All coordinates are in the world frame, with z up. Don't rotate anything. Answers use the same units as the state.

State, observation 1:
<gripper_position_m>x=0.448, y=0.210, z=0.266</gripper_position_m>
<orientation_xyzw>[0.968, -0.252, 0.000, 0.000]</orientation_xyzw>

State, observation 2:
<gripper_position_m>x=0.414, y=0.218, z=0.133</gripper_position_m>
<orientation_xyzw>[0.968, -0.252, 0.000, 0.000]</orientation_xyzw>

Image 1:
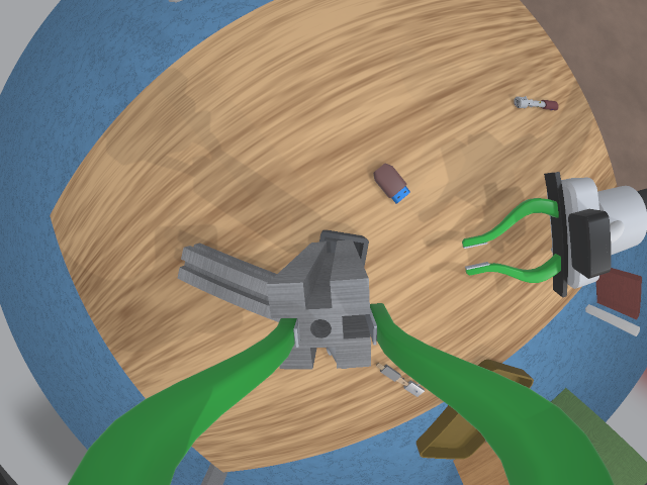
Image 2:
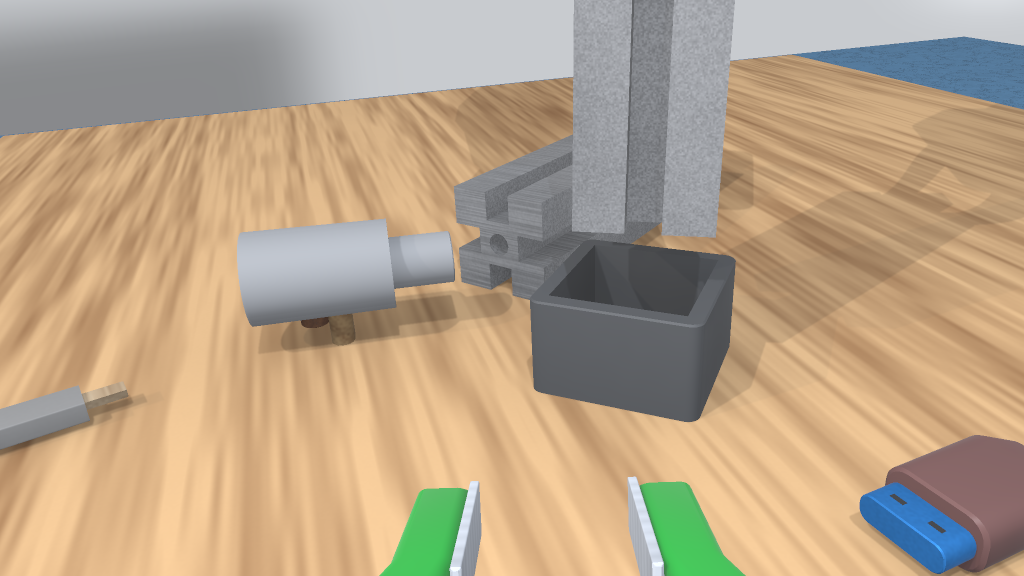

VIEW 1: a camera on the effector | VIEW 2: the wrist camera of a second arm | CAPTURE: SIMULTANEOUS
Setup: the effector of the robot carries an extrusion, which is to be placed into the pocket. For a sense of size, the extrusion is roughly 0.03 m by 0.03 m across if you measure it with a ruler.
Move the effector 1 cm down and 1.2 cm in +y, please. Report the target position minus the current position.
x=0.000, y=0.012, z=-0.010
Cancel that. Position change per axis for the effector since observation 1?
x=-0.034, y=0.008, z=-0.133
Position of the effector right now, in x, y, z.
x=0.414, y=0.218, z=0.133
